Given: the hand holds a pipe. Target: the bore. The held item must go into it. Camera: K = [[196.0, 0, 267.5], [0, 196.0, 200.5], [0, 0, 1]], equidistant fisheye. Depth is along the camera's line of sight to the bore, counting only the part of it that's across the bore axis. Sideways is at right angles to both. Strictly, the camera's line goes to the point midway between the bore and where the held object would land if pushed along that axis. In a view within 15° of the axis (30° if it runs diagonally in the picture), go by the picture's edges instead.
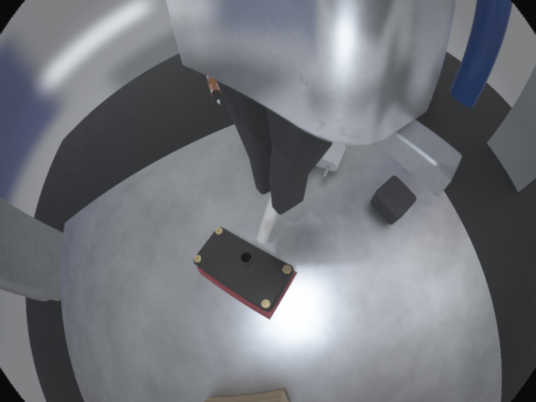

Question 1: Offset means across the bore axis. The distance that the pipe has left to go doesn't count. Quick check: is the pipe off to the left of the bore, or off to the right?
It's off to the right.

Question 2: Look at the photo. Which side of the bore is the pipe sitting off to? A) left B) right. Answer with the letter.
B

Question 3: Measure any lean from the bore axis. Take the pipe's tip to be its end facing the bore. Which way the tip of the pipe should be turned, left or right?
It should be turned to the right.

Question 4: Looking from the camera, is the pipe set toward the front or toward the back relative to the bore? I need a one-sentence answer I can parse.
It is set toward the back.

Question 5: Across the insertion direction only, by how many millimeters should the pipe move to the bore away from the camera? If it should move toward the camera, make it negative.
-6.5 mm

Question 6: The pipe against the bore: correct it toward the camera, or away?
toward the camera

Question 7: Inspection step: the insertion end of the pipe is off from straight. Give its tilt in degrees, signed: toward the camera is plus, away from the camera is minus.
5°

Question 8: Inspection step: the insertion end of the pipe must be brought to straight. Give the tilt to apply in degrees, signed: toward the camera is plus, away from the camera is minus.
-5°
